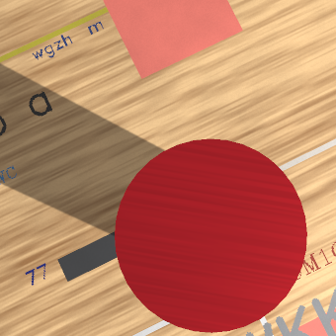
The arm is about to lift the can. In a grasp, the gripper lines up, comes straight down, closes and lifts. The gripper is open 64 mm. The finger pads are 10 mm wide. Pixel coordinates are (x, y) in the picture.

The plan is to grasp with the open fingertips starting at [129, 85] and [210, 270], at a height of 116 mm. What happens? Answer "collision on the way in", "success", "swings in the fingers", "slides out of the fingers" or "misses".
collision on the way in
